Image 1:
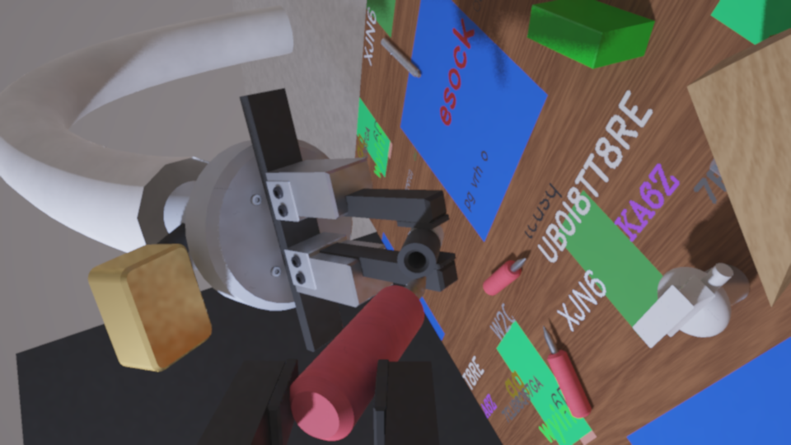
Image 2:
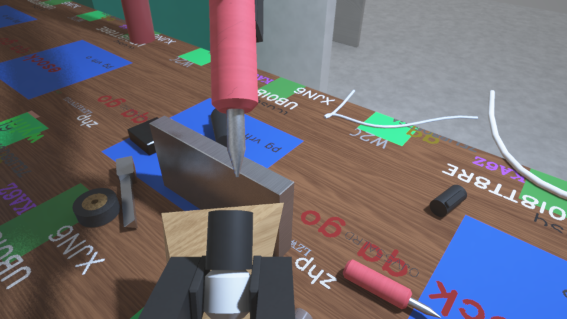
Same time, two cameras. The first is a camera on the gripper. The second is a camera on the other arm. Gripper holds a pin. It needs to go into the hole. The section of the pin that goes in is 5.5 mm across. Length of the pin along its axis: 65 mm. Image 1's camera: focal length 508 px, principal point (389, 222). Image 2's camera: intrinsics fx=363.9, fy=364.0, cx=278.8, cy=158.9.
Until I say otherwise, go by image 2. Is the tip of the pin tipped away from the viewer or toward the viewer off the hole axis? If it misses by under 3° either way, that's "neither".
Away

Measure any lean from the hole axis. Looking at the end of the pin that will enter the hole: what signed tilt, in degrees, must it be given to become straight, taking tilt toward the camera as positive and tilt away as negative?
9.8°

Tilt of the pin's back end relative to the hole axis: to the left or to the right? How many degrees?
3.5° left

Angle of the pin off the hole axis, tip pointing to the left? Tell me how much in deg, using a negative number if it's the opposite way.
-3.5

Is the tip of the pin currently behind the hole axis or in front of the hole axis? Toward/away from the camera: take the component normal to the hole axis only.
Behind

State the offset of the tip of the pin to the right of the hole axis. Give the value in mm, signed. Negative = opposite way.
1.5

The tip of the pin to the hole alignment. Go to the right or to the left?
Left
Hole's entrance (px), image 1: (416, 261)
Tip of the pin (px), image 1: (425, 277)
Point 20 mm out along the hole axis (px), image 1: (405, 288)
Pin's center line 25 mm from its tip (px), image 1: (394, 315)
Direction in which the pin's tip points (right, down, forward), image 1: [0.37, -0.29, 0.88]
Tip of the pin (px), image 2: (237, 177)
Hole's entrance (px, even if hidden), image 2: (230, 212)
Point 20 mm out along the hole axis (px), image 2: (233, 143)
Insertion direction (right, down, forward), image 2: [0.00, 0.97, -0.26]
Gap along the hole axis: 11.0 mm
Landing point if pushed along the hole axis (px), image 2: (236, 214)
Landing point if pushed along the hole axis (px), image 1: (429, 262)
